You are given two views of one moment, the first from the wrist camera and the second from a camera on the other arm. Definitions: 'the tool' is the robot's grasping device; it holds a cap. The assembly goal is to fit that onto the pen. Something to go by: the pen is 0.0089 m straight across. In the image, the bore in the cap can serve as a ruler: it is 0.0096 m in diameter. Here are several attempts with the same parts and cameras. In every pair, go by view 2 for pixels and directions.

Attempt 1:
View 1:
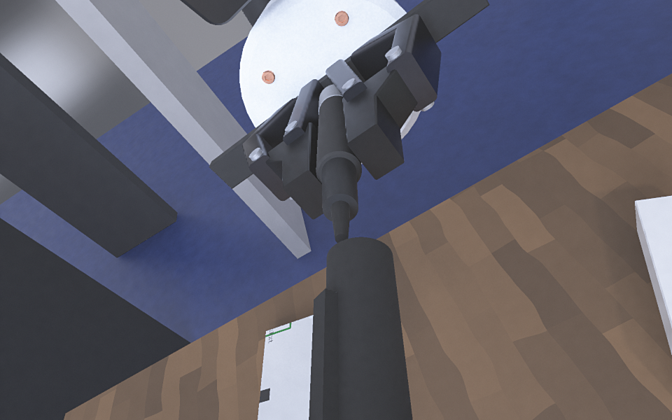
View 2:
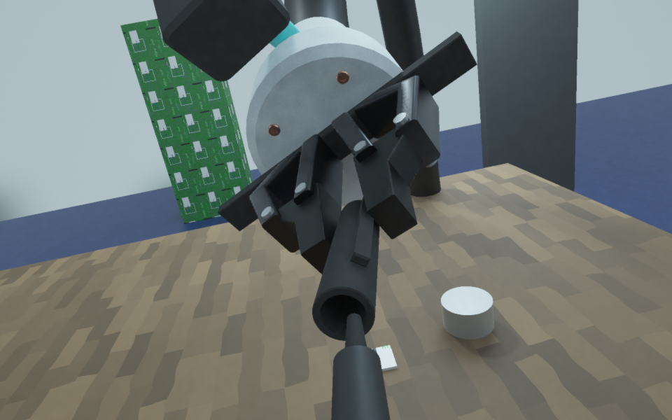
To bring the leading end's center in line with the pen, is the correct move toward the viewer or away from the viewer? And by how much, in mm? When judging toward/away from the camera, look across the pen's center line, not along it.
Toward, 2.9 mm
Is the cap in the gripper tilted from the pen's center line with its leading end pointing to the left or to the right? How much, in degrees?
Left, 7 deg
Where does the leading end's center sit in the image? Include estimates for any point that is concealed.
[343, 315]
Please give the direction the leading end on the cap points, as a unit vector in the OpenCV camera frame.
[-0.12, 0.33, -0.93]
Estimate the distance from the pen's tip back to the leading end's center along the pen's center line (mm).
4.3 mm

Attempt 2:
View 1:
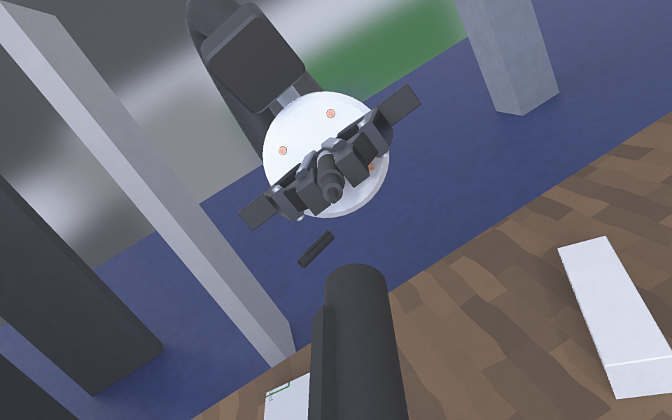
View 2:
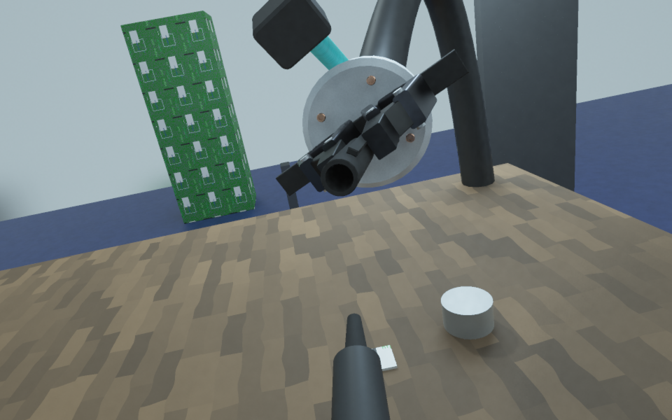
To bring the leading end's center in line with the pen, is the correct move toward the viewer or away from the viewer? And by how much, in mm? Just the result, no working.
Toward, 0.6 mm
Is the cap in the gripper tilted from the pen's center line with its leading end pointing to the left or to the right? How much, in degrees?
Left, 10 deg
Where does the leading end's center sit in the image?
[339, 178]
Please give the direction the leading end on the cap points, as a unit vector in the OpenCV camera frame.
[-0.19, 0.28, -0.94]
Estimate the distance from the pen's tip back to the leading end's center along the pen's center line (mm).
68.0 mm

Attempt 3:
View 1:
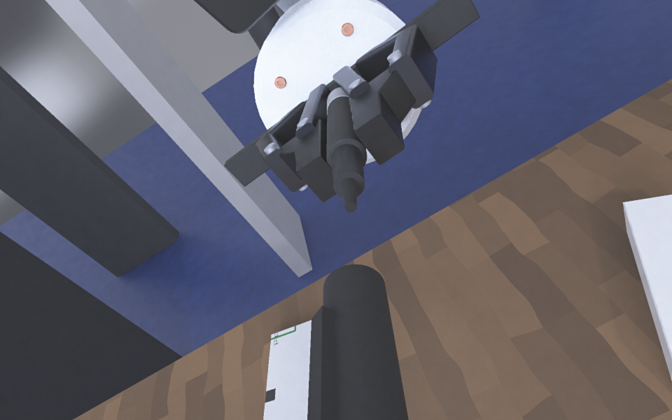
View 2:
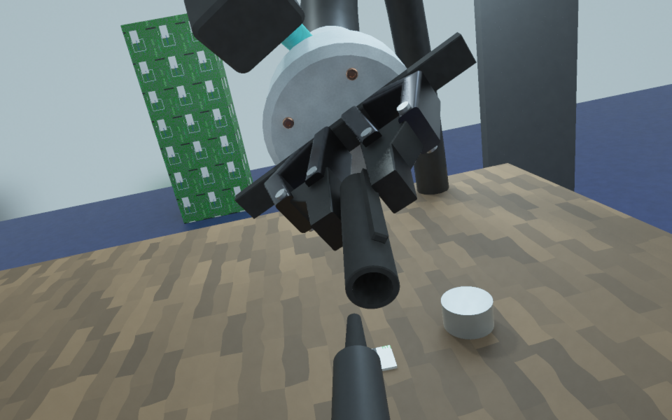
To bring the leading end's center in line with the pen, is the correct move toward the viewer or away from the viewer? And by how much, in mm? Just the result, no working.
Toward, 7.4 mm
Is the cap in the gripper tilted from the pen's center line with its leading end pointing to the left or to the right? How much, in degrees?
Right, 1 deg
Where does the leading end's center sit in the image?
[372, 288]
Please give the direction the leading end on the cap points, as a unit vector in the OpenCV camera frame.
[0.01, 0.46, -0.89]
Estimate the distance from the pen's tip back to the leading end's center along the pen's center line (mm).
17.6 mm

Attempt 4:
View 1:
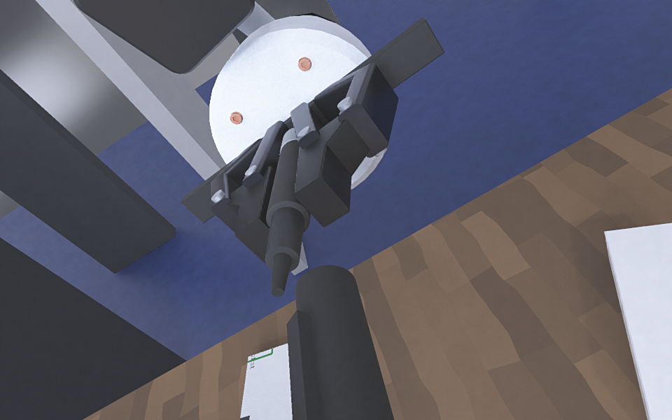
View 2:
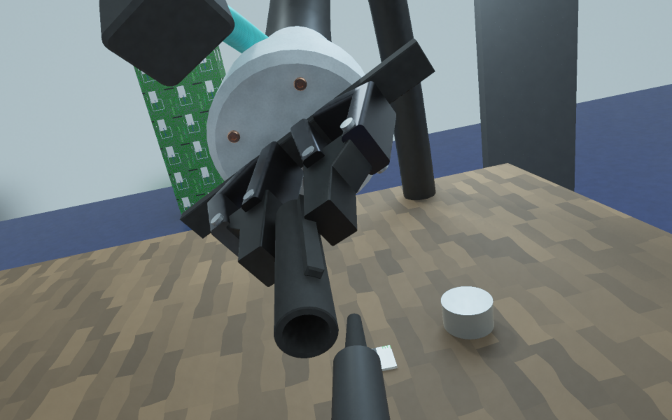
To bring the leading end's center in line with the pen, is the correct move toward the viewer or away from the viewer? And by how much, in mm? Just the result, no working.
Toward, 5.0 mm
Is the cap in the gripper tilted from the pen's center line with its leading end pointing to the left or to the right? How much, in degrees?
Right, 7 deg
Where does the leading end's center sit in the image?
[306, 334]
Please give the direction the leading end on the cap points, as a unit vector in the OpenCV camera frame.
[0.11, 0.40, -0.91]
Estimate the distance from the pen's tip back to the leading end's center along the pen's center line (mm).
1.0 mm

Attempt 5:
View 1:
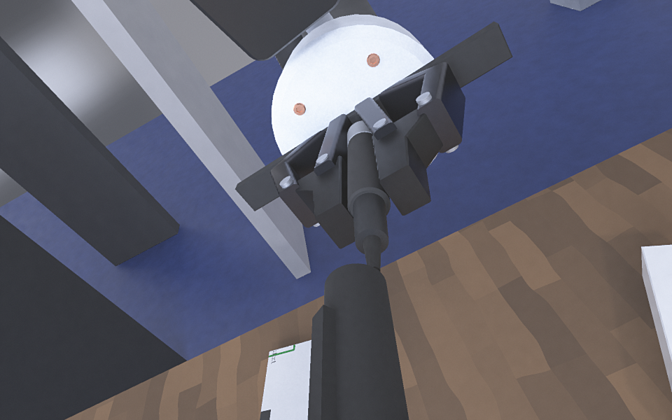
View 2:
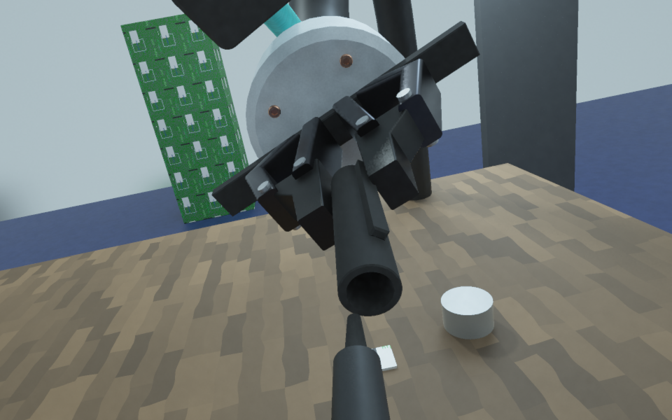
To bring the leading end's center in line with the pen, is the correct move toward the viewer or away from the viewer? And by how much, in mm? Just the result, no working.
Away, 2.1 mm
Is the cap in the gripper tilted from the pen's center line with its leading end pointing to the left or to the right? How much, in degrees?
Right, 2 deg
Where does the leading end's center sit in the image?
[370, 292]
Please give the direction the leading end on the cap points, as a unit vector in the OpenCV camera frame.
[0.03, 0.44, -0.90]
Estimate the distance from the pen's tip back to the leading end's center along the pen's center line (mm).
4.9 mm

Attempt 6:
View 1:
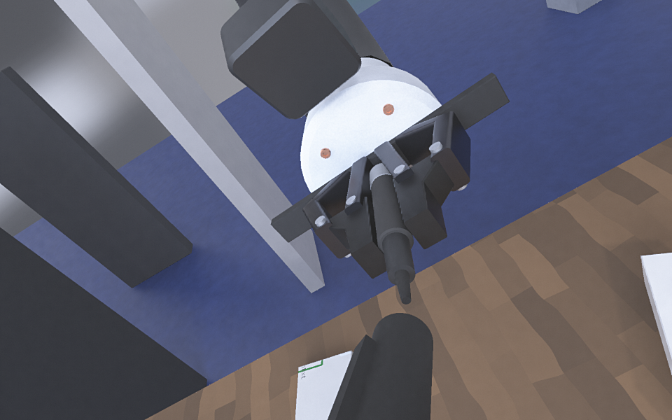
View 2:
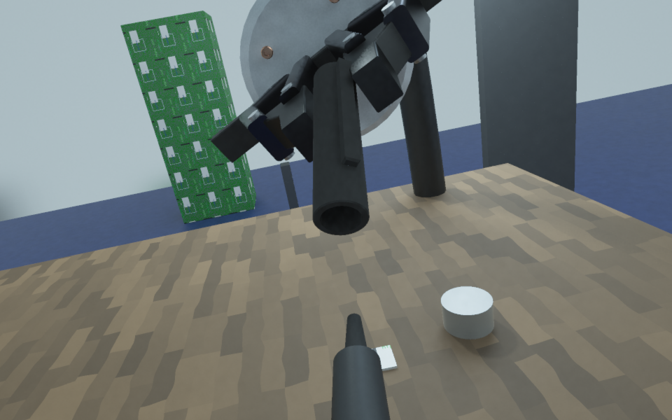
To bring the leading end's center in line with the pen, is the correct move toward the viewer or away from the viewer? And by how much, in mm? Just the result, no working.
Away, 9.6 mm
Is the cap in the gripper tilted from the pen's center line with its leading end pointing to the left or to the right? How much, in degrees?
0 deg
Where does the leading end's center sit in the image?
[341, 219]
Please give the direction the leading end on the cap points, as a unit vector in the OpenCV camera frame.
[0.02, 0.77, -0.64]
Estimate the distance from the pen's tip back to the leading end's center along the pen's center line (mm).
21.7 mm
